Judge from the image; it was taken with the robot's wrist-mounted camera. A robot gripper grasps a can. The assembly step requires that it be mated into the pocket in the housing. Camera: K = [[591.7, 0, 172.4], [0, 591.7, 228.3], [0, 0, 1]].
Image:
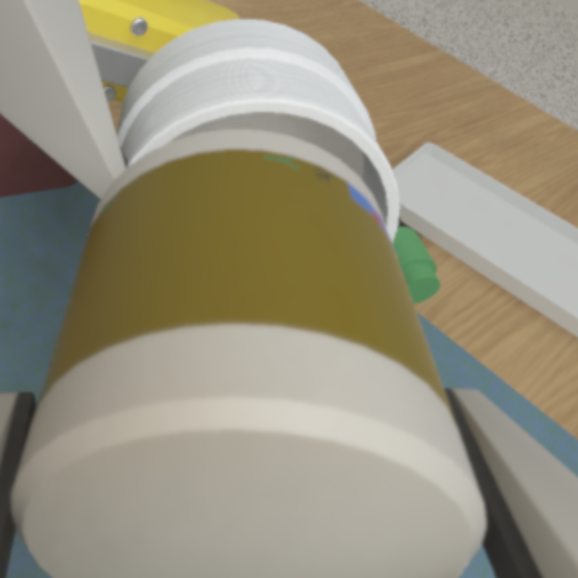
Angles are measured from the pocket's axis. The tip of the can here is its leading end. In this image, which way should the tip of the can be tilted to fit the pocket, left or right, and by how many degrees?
Left, 4 degrees

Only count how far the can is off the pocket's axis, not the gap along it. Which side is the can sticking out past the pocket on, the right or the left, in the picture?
left

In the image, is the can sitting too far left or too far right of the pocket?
Left

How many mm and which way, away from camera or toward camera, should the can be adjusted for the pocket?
6 mm away from the camera.

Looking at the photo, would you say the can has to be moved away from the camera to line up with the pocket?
Yes
